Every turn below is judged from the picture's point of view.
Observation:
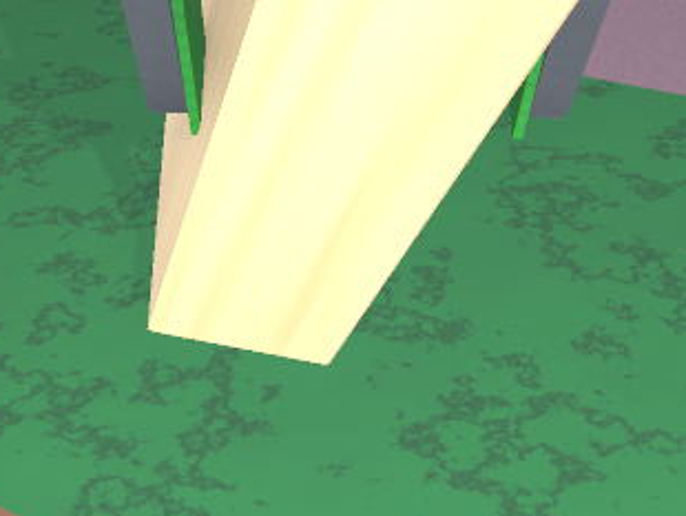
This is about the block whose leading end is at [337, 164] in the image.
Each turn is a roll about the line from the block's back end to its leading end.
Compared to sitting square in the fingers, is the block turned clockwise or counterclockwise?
clockwise
